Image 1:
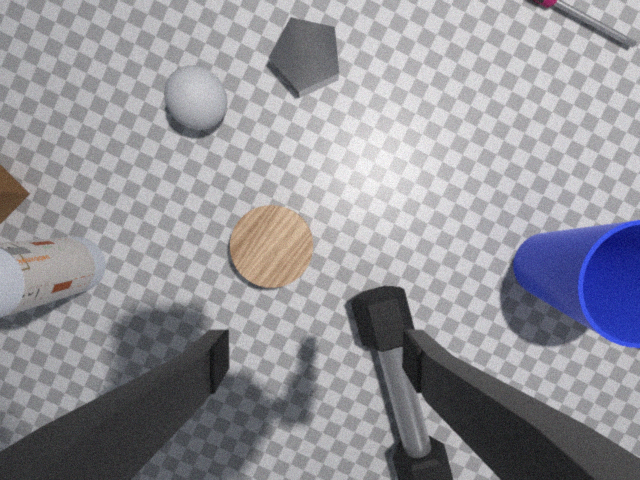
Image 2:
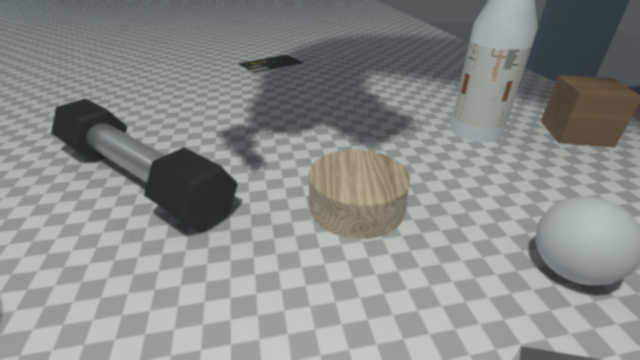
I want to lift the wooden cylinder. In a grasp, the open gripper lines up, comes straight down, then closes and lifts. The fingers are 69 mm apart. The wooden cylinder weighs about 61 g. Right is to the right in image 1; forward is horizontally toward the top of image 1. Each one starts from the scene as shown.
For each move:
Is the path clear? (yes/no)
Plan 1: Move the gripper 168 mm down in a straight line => no
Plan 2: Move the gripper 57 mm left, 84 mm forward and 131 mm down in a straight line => yes
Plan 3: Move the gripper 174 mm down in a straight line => no
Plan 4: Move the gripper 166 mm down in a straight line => no
